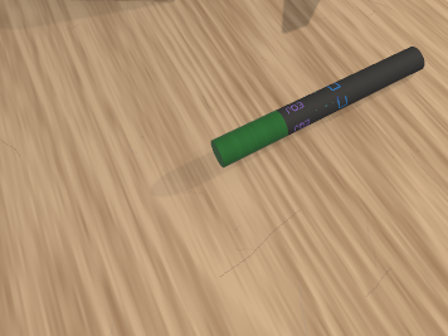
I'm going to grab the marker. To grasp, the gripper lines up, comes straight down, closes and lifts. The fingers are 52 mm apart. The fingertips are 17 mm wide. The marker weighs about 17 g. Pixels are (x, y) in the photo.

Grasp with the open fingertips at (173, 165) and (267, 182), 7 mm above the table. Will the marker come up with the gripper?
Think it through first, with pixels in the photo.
Way in: clear.
The fingers overlap it by 7 mm from their tips.
They only catch its edge, so the first finger pushes it aside.
Answer: No.
